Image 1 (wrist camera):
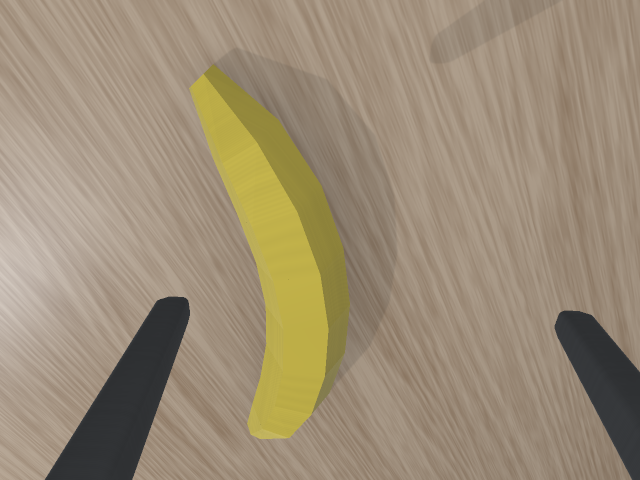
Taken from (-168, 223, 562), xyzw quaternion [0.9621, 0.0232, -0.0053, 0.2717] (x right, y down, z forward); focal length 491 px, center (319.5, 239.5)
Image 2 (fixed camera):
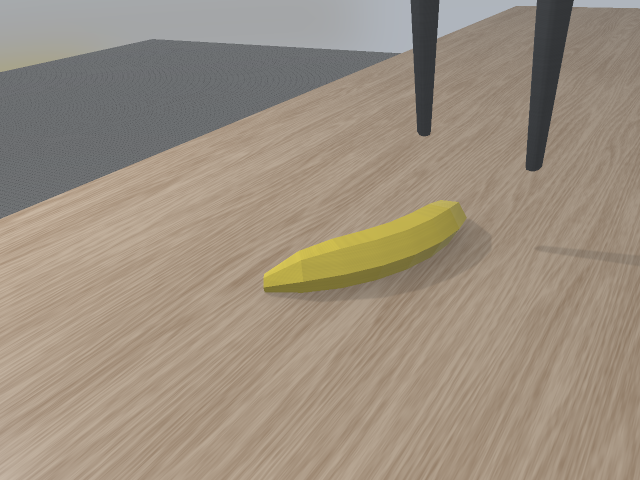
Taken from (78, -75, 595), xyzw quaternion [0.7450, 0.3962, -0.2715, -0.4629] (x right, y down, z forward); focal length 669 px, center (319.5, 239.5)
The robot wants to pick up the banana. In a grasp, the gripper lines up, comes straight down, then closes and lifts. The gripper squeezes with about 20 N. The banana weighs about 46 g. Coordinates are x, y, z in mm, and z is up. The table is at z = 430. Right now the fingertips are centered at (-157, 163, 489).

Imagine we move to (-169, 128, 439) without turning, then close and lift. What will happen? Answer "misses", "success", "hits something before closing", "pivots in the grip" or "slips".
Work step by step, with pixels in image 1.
Open fingertips: (200, 289) and (422, 297)
Their height above the table: 9 mm
Way in: clear.
The fingers overlap it by 14 mm from their tips.
Width at the pads: 26 mm
Once gripped, the pads press on it head-on.
Weight: about 46 g
Center of mass: (289, 303), 6 mm horizontally from the middle of where it's gripped
The pads can hold that.
Answer: success
